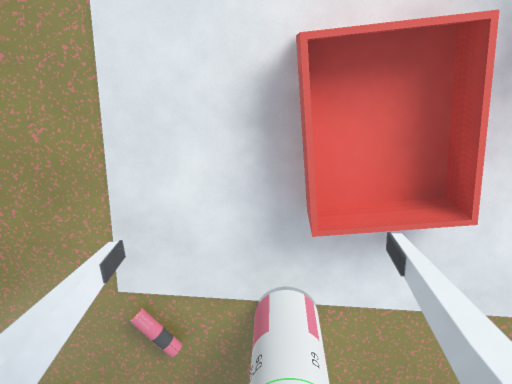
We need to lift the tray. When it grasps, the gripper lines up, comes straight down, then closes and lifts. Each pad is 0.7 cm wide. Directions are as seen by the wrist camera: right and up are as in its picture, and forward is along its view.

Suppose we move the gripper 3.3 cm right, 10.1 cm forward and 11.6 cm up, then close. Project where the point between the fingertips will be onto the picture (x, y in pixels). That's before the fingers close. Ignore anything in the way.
(308, 29)

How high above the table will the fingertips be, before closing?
2.1 cm

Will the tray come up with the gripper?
No

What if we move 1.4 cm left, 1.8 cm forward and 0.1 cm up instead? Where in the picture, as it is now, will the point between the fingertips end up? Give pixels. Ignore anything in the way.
(215, 234)

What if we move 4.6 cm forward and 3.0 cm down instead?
(253, 297)

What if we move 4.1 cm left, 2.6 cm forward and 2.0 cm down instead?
(152, 285)

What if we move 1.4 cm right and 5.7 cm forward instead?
(281, 228)
